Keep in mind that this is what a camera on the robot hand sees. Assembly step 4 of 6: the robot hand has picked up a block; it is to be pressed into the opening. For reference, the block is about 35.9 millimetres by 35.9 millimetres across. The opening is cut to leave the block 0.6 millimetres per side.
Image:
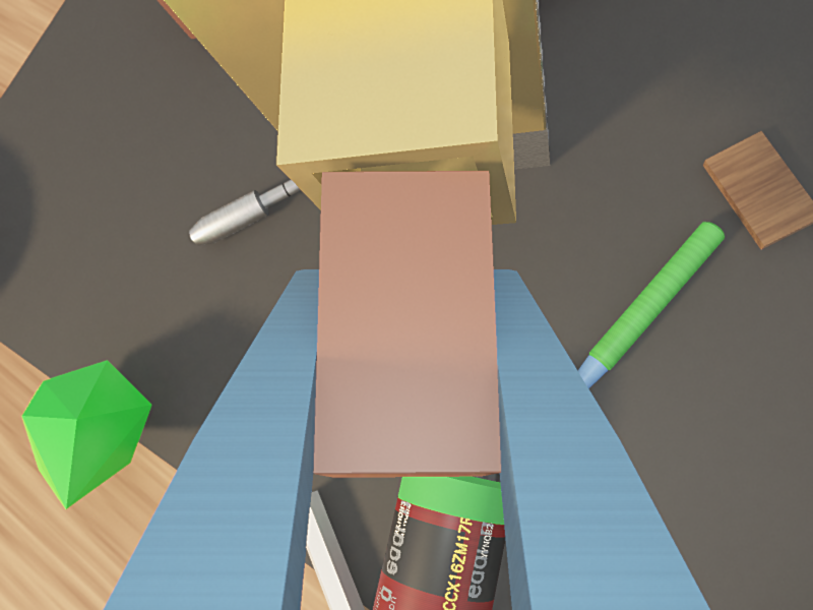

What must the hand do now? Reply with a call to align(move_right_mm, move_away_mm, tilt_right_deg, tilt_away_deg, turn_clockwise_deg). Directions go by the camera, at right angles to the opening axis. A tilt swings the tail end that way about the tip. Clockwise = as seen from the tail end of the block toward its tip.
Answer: align(0.9, 4.3, 0, 2, -14)
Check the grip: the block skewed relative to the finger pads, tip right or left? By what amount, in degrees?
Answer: 0°
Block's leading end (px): [405, 204]
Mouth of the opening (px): [409, 196]
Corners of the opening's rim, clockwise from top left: [311, 173], [473, 156], [492, 217], [359, 228]
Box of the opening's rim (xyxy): [311, 156, 492, 228]
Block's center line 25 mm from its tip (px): [406, 304]
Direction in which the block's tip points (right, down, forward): [-0.01, -0.96, 0.26]
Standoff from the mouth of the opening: 3.8 mm
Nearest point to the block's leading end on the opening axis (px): [409, 211]
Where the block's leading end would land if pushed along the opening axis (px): [405, 190]
